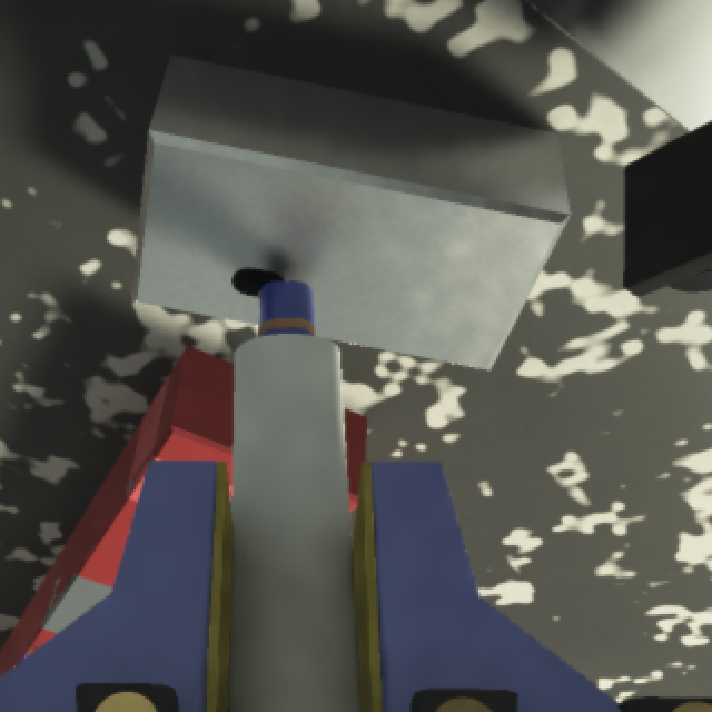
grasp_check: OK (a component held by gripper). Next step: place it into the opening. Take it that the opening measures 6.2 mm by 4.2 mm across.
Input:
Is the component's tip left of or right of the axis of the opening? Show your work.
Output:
Tip at [286, 293], opening at [259, 283]
Gap along the axis ≈ 2.3 mm
Pushed straight in, it lands at [287, 279]
Its miss has a component of 27.9 px right
Scale that way ≈ 9.04 px/mm
Offset = 27.9 / 9.04 = 3.1 mm
=> right
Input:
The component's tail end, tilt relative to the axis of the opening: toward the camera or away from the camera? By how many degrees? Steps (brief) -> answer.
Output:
If it were straight, the component would be seen about 42° from end-on
It's seen about 46° from end-on
Its tail end leans 46 - 42 = 4° away from the camera, so its tip points toward the camera
=> away, 4°
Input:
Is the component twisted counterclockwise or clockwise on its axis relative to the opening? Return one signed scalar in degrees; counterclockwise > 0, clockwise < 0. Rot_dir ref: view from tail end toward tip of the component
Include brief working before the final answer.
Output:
Across its tip, its midline runs from [259, 293] to [313, 292]
Matched to the opening, that would run from [259, 290] to [312, 296]
So it's rolled about 11° counterclockwise
=> 11
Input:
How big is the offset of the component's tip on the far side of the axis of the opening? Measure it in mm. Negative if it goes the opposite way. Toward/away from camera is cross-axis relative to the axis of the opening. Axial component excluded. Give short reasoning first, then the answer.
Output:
Tip at [286, 293], opening at [259, 283]
Gap along the axis ≈ 2.3 mm
Pushed straight in, it lands at [287, 279]
Its miss has a component of 8.2 px toward the camera
Scale that way ≈ 6.84 px/mm
Offset = 8.2 / 6.84 = 1.2 mm
=> -1.2
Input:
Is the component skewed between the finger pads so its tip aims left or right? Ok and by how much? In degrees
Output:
left, 1°
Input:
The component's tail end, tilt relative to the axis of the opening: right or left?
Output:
right
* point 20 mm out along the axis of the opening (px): [239, 418]
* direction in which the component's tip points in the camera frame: [0.02, -0.80, 0.60]
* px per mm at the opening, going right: 9.0
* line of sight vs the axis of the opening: 42°
